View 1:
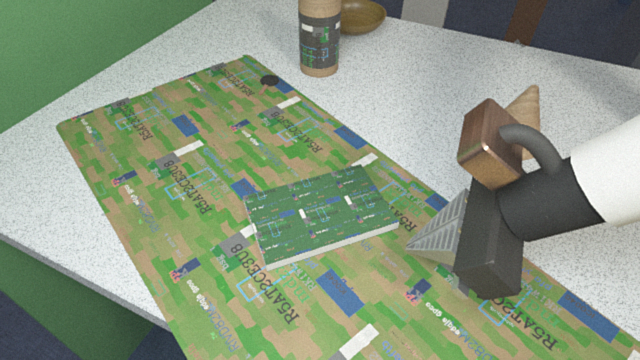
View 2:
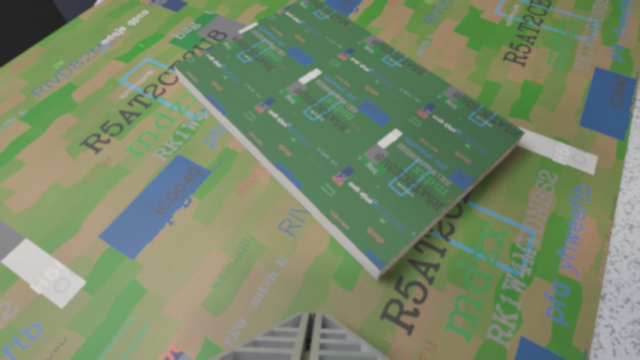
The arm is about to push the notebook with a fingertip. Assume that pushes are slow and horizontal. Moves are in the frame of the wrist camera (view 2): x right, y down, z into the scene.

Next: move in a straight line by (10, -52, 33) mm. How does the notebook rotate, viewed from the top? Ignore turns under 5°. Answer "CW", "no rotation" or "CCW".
CCW

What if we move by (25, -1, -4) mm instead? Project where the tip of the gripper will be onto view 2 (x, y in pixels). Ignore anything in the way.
(389, 319)
